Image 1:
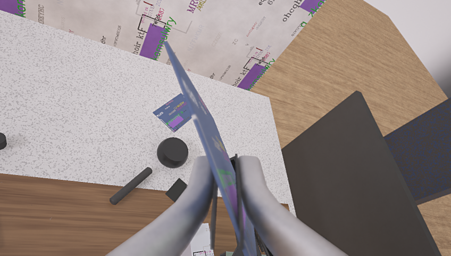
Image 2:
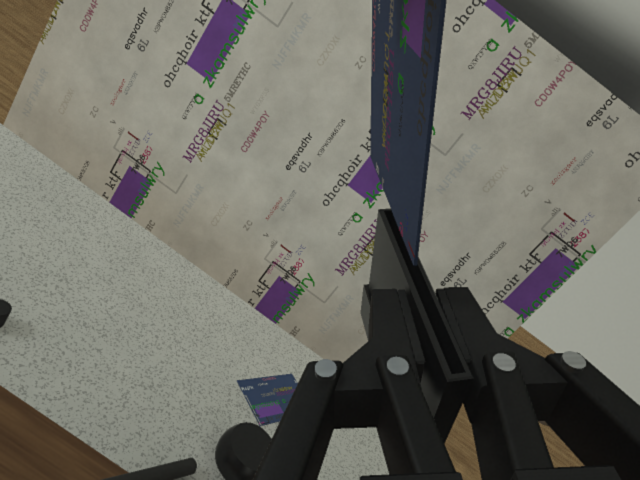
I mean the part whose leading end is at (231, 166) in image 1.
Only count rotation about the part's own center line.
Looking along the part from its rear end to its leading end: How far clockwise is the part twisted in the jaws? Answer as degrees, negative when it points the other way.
-22

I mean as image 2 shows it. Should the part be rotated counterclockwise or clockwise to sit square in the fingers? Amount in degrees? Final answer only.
22 degrees clockwise

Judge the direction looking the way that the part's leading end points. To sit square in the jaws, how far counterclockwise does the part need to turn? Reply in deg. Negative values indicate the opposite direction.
-22

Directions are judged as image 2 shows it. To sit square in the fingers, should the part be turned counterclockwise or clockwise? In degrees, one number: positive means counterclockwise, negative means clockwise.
-22

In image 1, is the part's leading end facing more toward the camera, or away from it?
away
